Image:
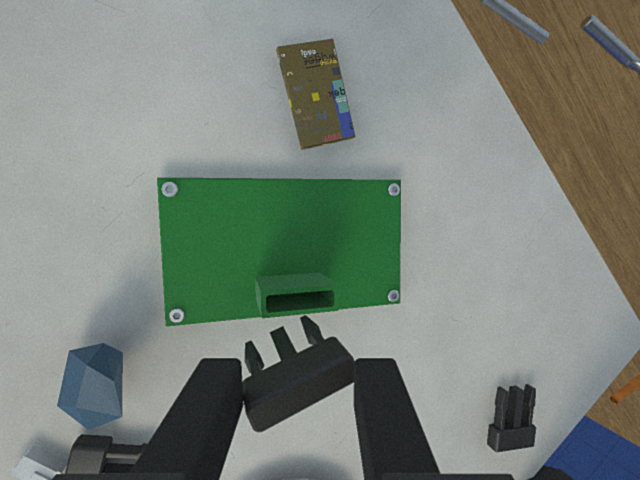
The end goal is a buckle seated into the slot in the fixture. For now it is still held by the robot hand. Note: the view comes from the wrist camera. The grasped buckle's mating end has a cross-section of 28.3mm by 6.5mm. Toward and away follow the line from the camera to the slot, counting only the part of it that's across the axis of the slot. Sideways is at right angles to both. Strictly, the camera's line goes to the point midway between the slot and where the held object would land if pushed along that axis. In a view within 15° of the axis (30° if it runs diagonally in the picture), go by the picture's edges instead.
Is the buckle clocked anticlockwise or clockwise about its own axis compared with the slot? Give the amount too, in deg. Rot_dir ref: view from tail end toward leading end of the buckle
19° anticlockwise

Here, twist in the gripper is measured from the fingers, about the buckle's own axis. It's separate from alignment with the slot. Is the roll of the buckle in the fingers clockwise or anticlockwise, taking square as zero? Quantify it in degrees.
20° anticlockwise

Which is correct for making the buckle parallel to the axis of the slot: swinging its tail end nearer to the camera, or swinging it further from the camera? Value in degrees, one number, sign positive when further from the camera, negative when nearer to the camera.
-3

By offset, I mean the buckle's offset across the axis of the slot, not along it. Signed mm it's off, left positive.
14 mm

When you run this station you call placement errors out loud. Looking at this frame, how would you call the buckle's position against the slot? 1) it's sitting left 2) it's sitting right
1

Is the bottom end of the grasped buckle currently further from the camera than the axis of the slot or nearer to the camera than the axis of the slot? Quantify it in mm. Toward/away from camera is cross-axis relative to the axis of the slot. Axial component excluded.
4 mm further

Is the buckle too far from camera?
Yes

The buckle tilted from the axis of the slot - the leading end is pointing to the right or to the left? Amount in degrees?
1° left

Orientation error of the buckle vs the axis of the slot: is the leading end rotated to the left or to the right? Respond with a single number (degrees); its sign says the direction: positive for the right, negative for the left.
-1
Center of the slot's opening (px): (301, 301)
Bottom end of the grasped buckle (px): (278, 335)
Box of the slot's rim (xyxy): [265, 289, 334, 313]
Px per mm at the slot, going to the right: 2.4
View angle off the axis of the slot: 19°
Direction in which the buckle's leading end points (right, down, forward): [-0.30, -0.12, 0.95]
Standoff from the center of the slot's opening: 9 mm
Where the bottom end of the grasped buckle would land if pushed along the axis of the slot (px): (275, 327)
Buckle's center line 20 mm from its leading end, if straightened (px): (287, 357)
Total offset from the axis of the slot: 15 mm
